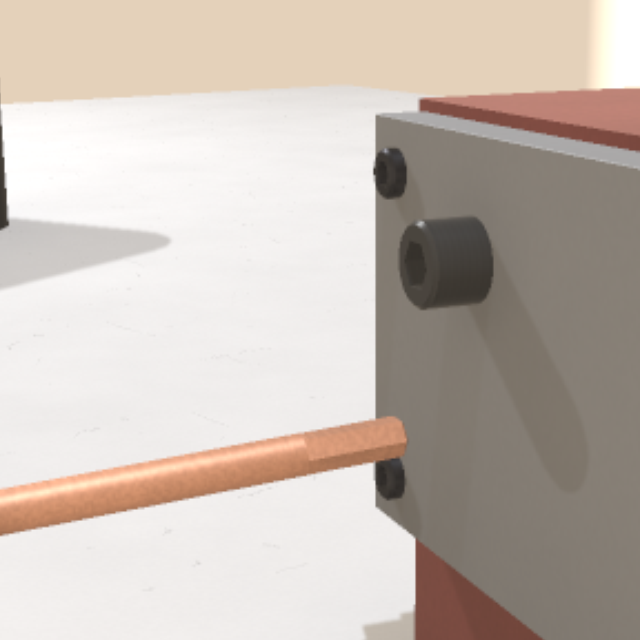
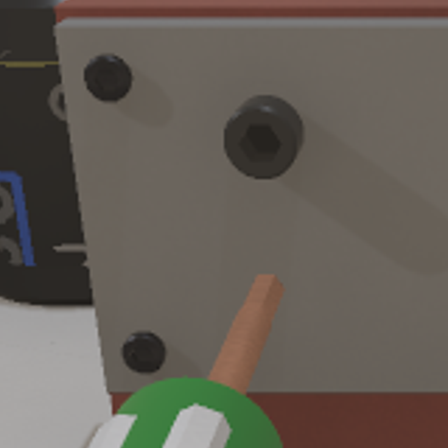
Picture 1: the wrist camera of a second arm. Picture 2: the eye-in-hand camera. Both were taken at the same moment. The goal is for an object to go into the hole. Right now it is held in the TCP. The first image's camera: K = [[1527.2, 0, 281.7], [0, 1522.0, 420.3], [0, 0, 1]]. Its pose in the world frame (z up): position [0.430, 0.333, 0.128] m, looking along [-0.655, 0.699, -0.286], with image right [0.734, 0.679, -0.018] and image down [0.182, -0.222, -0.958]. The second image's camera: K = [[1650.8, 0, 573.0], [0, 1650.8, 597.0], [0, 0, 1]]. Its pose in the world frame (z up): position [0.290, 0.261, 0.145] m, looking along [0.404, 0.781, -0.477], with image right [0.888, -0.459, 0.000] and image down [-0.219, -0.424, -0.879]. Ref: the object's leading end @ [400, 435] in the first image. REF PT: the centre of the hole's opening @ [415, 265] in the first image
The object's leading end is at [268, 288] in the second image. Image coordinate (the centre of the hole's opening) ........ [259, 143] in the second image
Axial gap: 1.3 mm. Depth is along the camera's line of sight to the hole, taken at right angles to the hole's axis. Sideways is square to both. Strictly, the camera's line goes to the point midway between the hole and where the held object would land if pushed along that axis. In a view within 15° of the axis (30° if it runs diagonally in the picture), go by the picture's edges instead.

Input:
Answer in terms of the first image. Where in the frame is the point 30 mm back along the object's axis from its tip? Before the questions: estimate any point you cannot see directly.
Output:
[90, 495]

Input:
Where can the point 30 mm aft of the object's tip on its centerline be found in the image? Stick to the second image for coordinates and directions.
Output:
[221, 399]

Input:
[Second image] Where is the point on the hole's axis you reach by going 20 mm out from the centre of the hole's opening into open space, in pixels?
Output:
[226, 190]

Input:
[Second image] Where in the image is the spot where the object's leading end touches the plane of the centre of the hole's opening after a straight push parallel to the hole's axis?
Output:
[269, 284]

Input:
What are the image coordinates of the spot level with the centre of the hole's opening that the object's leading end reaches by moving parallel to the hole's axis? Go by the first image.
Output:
[412, 433]

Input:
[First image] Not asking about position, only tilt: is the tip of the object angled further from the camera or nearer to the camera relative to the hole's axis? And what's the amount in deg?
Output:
Nearer, 0.9°

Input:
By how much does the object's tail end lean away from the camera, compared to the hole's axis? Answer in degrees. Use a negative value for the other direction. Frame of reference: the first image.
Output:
0.9

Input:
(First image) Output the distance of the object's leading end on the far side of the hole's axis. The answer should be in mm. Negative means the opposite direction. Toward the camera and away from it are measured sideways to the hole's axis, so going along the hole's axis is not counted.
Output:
5

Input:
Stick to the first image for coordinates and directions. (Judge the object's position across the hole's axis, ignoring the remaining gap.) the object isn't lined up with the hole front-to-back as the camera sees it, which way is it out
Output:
back, away from the camera

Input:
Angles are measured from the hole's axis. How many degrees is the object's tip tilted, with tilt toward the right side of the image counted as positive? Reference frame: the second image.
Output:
-2.0°

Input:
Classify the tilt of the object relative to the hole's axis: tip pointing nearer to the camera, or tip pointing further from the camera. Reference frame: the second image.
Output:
Nearer
